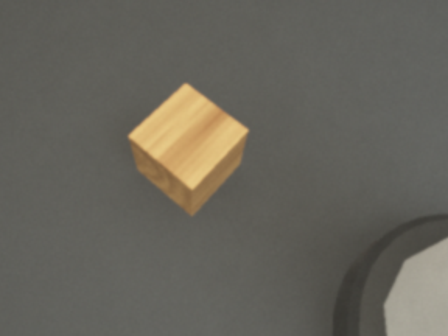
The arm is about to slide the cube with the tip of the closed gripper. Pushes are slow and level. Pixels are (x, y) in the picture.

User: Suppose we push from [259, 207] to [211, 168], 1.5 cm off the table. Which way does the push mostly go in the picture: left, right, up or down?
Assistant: left

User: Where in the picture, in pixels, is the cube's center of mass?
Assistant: [188, 151]

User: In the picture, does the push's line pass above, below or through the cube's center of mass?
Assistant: Through it

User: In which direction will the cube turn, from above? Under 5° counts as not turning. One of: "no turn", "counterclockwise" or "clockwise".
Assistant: no turn
